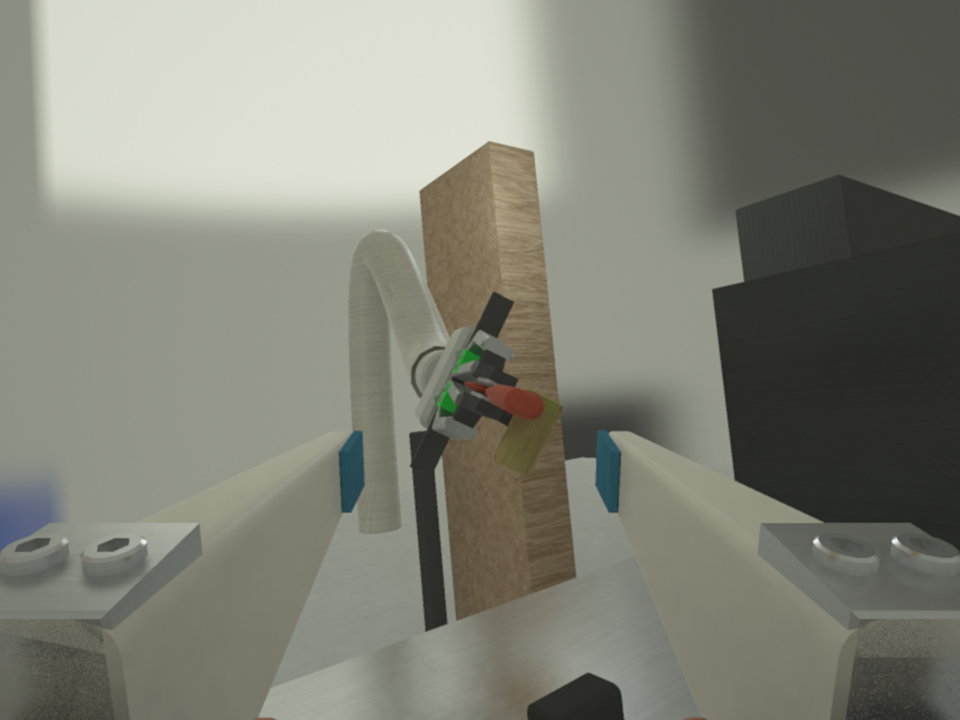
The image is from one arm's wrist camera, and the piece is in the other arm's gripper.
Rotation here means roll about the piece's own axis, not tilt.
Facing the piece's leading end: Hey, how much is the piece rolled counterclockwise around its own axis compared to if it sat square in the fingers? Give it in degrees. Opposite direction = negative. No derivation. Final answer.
6

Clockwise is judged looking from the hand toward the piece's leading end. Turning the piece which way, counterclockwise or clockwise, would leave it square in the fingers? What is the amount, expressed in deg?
6° counterclockwise

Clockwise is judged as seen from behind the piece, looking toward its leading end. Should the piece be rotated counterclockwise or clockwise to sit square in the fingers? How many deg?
6° counterclockwise

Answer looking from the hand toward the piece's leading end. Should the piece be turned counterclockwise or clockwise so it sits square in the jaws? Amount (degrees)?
6° counterclockwise
